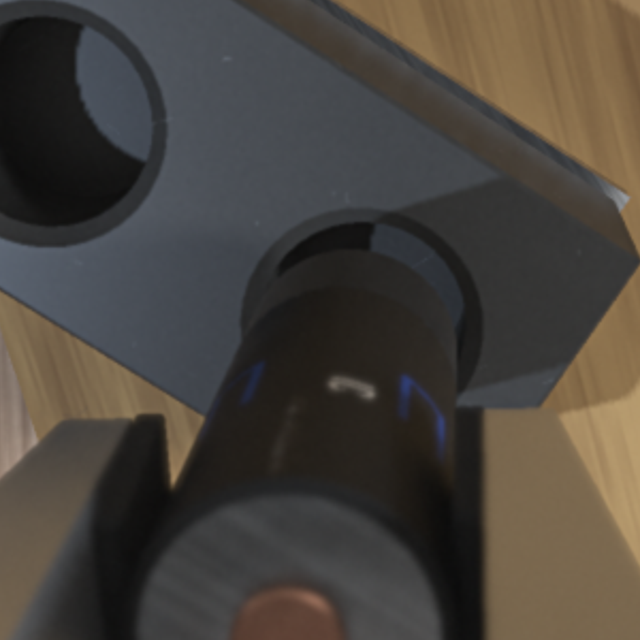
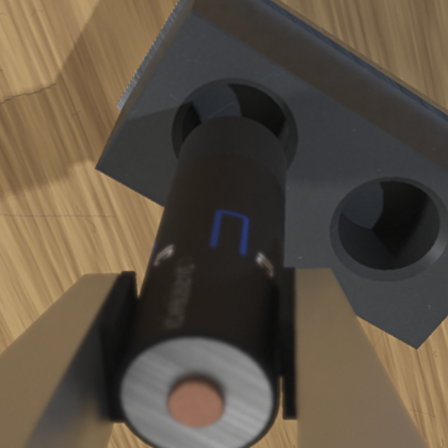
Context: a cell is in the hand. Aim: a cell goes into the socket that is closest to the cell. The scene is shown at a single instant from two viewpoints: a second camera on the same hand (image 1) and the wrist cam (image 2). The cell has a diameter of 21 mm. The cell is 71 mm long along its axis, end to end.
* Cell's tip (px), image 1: [352, 350]
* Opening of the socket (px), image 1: [361, 327]
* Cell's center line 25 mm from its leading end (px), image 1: [336, 424]
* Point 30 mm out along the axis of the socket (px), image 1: [342, 408]
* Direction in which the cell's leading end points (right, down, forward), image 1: [0.01, -0.24, 0.97]
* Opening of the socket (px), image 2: [234, 138]
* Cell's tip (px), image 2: [232, 165]
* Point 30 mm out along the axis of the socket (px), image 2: [225, 205]
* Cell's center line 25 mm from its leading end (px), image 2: [223, 227]
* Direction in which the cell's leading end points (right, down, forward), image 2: [0.03, -0.48, 0.88]
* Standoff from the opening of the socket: 1.19 cm
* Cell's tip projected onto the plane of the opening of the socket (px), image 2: [235, 141]
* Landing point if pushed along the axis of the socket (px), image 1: [359, 322]
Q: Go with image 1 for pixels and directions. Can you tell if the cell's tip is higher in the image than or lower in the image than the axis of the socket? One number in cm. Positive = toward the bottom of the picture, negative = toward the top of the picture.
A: -0.06
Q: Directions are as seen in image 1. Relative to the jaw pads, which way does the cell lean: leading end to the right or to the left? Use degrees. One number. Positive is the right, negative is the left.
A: -1
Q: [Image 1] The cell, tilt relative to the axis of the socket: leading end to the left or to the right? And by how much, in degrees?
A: 0°
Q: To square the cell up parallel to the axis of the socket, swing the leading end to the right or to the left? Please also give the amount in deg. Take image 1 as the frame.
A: 0°
